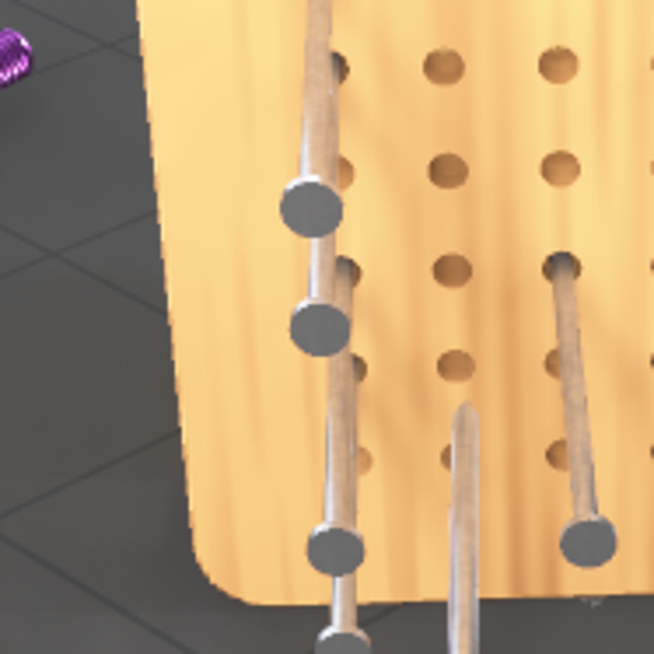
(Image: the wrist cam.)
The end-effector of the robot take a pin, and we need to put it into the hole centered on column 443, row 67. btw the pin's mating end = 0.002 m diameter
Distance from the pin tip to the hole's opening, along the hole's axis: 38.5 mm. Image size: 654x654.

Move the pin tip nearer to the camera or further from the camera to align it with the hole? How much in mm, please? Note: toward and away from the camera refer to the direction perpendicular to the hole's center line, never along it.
nearer, 8.9 mm

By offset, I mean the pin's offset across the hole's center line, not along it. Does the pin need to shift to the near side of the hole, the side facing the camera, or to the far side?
near

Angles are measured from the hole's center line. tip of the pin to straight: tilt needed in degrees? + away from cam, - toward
-5°

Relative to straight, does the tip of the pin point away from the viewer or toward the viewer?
away
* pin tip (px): (465, 401)
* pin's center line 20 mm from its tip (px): (464, 530)
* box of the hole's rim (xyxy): [423, 47, 464, 86]
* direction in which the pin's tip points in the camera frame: [-0.09, -0.54, 0.84]
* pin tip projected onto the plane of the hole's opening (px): (455, 165)
